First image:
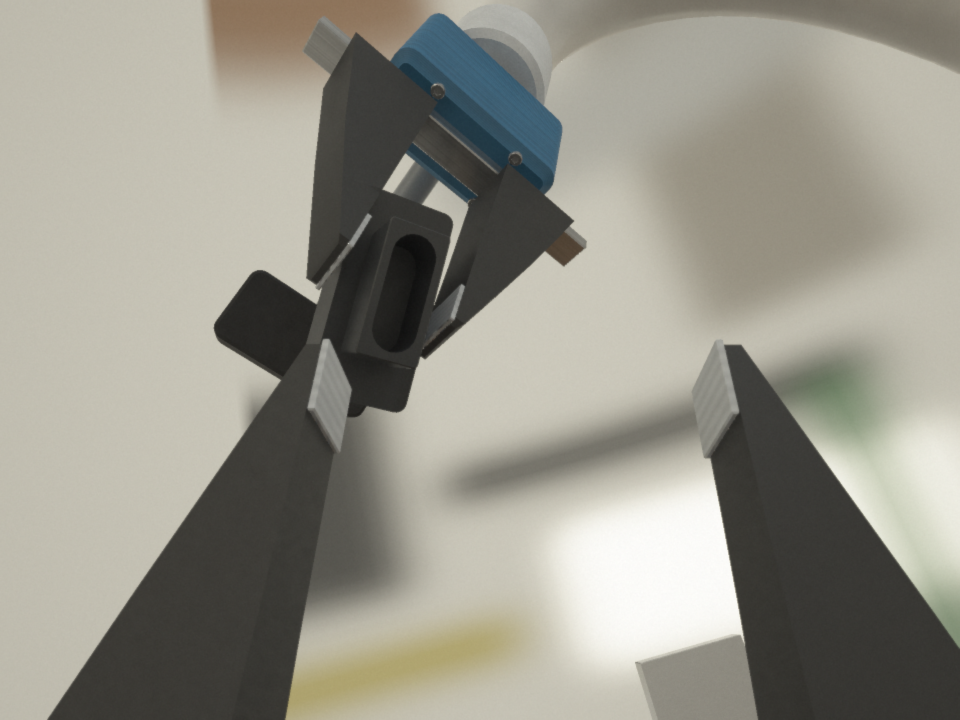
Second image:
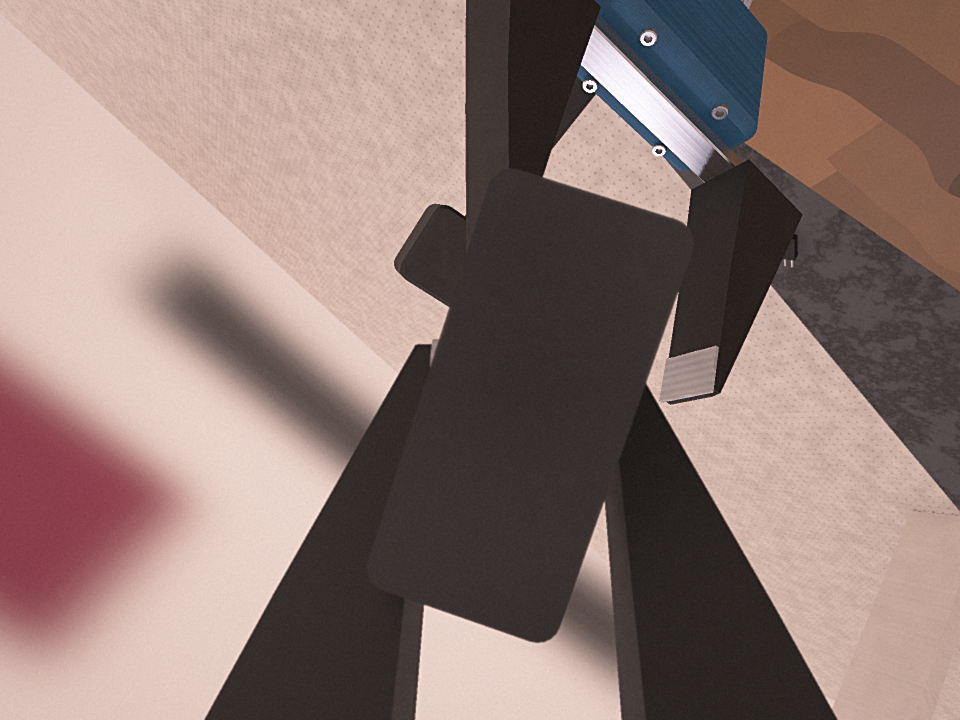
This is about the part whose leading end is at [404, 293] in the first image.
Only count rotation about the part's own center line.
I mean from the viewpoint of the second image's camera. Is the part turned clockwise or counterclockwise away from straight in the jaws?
Clockwise
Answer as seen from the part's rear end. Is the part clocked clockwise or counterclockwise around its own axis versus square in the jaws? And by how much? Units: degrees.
18° clockwise
